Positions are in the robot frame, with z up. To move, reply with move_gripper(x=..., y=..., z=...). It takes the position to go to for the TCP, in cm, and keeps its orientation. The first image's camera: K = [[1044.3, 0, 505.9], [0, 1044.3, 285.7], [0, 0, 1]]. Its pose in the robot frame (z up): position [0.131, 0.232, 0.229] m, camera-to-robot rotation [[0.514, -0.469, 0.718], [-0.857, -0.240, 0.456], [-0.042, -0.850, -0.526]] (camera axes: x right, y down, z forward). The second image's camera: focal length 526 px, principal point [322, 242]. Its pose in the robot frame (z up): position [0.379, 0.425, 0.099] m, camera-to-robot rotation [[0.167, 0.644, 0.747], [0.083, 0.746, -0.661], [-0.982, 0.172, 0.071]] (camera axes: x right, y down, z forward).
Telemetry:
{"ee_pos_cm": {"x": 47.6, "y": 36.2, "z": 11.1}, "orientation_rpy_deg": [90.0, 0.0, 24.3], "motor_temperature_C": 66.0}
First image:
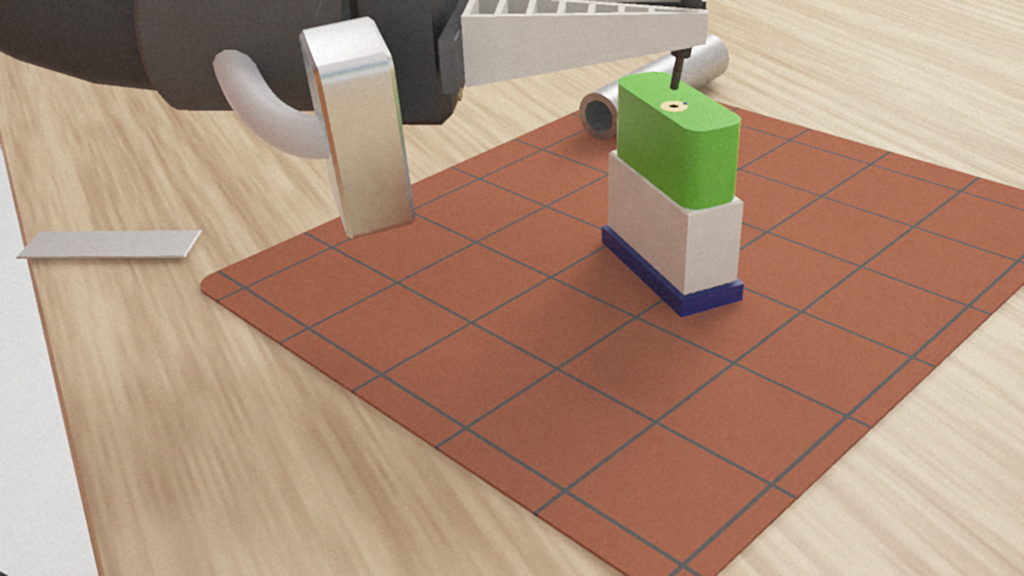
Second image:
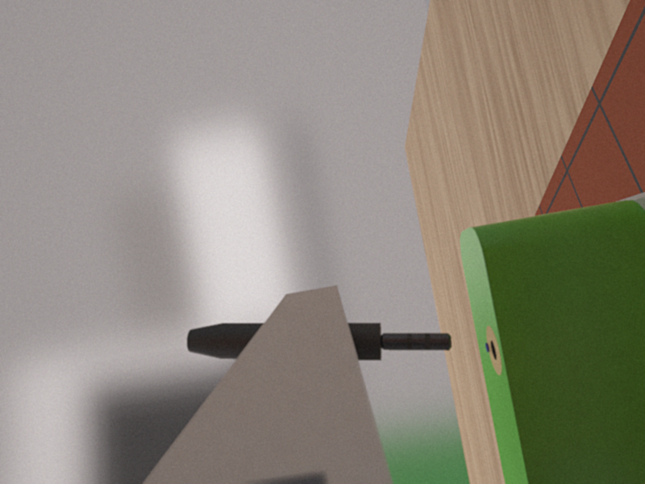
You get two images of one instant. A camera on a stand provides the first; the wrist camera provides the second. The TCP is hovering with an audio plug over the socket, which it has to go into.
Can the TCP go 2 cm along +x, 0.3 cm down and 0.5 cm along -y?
move_gripper(x=49.6, y=35.7, z=10.8)
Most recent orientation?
[90.0, 0.0, 24.3]
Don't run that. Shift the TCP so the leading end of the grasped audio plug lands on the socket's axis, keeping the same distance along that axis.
move_gripper(x=48.0, y=36.3, z=11.1)
